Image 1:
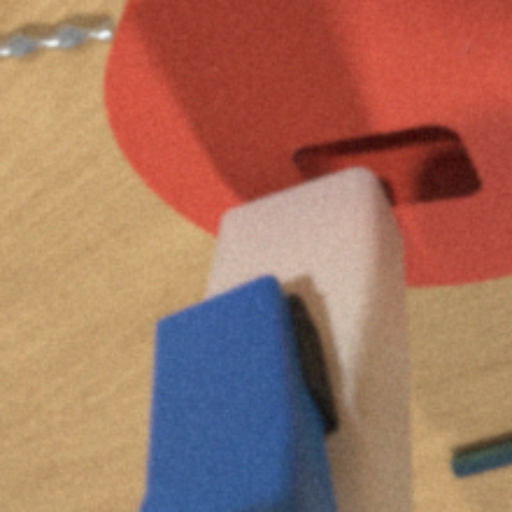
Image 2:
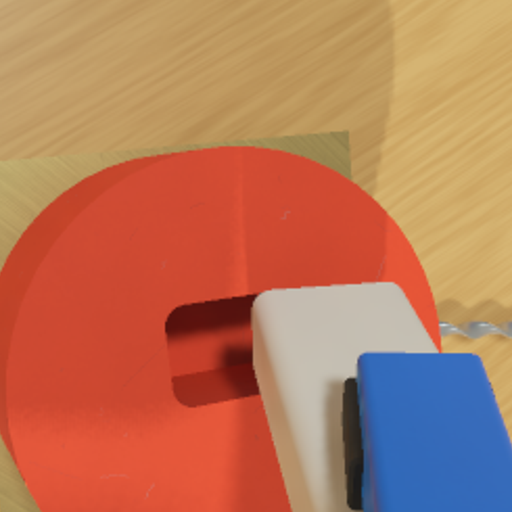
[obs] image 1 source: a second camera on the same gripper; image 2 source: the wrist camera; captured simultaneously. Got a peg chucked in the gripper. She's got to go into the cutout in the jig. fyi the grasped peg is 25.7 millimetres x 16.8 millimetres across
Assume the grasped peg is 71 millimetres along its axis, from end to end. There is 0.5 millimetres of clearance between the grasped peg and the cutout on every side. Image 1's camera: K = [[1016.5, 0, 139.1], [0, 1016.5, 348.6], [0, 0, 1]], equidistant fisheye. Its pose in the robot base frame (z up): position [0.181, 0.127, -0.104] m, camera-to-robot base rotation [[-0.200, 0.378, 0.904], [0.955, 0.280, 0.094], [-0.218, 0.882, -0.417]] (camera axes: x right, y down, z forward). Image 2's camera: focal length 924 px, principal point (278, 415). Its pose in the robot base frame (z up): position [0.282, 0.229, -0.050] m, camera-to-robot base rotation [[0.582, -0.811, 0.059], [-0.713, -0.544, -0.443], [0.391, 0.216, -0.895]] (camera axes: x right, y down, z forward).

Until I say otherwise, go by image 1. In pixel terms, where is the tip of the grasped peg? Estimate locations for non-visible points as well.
(312, 233)
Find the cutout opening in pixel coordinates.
(387, 171)
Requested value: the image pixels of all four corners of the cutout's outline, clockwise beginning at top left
(284, 149), (452, 120), (488, 194), (331, 215)
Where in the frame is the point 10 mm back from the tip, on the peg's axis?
(309, 270)
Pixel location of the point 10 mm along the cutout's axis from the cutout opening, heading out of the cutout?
(381, 226)
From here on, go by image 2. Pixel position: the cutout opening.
(242, 347)
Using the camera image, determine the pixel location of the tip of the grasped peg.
(327, 330)
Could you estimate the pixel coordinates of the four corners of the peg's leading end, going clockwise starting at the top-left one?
(251, 291), (405, 280), (397, 366), (252, 378)
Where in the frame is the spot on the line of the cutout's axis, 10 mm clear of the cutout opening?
(264, 356)
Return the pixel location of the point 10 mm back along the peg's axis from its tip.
(340, 361)
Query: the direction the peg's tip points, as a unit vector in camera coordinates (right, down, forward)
[-0.16, -0.56, 0.81]
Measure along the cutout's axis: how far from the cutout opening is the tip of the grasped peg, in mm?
8.1 mm
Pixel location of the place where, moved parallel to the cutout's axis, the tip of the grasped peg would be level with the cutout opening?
(307, 324)
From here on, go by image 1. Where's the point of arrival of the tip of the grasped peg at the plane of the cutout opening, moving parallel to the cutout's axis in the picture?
(318, 191)
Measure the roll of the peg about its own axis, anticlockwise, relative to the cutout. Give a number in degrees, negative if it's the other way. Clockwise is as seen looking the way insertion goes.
0
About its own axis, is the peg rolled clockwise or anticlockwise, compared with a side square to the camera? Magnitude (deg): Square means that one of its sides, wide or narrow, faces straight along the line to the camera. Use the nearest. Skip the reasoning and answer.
26 degrees anticlockwise
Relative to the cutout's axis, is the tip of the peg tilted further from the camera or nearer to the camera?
Further
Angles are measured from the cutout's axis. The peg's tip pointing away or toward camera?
away
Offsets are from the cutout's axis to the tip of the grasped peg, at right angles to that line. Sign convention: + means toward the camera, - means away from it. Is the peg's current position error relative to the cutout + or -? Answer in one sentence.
The error is -.
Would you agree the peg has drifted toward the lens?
No
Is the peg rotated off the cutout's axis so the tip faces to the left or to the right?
Left
